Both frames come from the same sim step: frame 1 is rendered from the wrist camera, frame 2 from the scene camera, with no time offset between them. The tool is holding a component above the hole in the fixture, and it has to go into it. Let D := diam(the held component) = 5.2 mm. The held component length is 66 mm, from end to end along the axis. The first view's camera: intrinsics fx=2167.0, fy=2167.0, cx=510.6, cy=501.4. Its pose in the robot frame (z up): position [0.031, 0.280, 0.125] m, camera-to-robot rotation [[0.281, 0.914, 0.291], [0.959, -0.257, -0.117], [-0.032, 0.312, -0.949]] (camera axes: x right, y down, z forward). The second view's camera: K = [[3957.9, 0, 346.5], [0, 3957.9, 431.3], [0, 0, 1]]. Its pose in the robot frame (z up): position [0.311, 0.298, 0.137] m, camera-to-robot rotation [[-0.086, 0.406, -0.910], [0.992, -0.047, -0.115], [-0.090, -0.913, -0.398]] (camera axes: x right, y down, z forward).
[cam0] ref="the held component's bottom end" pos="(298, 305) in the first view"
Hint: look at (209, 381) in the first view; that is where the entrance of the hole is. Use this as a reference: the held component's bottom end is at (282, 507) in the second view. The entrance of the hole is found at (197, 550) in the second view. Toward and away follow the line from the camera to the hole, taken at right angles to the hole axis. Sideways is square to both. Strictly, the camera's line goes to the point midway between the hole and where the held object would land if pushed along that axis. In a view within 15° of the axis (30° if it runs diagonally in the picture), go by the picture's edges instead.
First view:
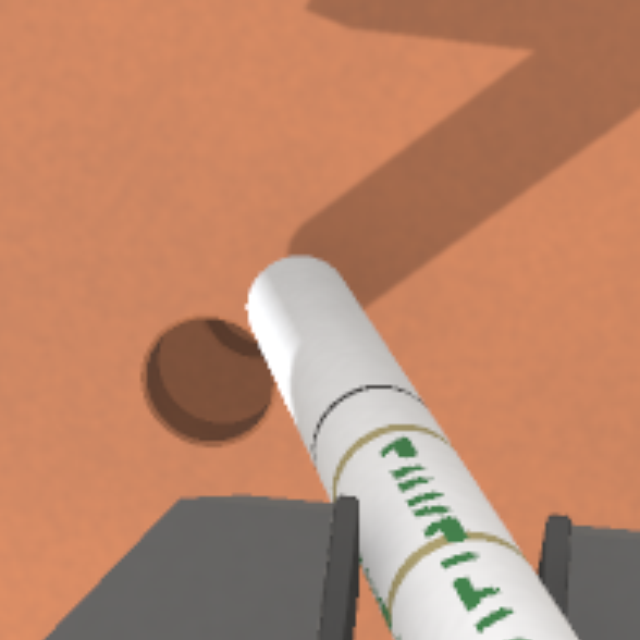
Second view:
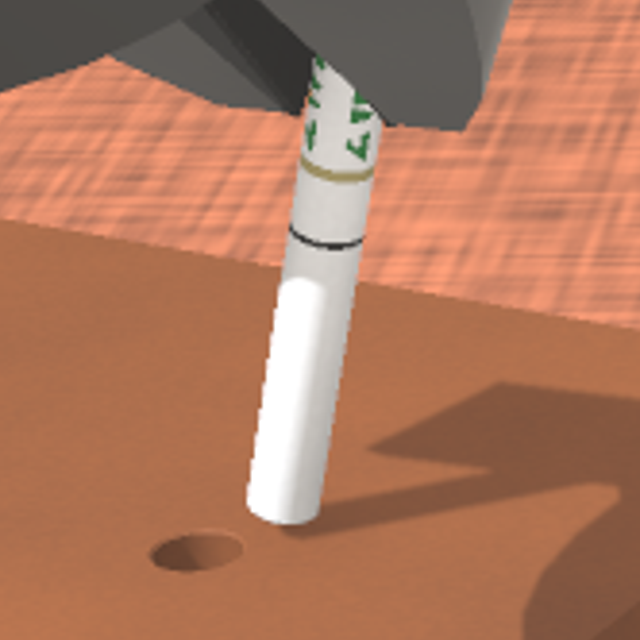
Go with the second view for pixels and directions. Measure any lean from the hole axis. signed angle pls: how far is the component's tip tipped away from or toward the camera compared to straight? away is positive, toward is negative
+8.3°
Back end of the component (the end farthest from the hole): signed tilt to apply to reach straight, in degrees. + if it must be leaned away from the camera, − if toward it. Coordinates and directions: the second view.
8.3°
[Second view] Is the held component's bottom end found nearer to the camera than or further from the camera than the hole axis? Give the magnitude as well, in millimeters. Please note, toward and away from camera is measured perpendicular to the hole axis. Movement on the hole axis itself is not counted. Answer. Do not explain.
further, 2 mm
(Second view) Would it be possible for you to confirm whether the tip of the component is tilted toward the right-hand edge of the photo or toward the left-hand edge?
It is tilted toward the left-hand edge.
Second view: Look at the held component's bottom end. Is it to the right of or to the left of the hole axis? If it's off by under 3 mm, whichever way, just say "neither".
right
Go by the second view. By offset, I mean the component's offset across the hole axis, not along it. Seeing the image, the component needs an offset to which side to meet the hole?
The left
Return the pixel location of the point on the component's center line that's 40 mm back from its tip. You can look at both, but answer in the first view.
(462, 602)
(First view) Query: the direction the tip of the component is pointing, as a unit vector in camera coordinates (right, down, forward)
[-0.23, -0.33, 0.91]
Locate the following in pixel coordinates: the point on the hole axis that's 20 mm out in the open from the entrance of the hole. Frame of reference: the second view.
(168, 294)
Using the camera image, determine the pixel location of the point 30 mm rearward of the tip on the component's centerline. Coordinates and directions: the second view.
(340, 142)
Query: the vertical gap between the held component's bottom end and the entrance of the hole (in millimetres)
2 mm
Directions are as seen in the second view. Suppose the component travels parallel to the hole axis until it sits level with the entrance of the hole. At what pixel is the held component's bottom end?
(284, 529)
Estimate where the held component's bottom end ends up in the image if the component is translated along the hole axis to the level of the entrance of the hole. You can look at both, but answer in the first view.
(302, 297)
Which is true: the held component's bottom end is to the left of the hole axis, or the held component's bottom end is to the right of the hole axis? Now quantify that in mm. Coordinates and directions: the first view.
right, 2 mm
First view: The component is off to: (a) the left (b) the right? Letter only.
b
